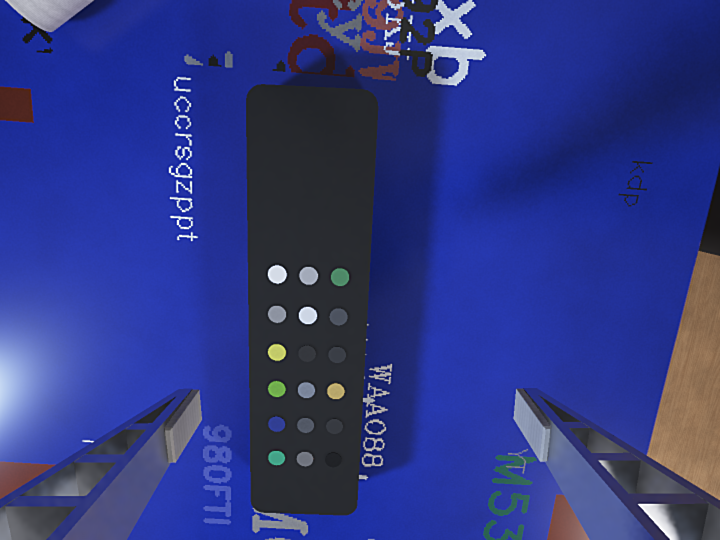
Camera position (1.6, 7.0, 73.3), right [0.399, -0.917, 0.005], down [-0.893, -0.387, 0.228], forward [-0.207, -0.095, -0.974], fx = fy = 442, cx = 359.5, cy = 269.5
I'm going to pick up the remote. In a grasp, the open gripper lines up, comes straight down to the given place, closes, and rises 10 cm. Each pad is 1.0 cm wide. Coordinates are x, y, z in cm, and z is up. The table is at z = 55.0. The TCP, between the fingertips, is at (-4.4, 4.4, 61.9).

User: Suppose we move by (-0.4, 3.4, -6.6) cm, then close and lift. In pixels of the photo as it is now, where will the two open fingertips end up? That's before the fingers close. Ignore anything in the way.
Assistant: (175, 301) and (386, 301)

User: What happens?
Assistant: It's held firmly, and lifts cleanly.
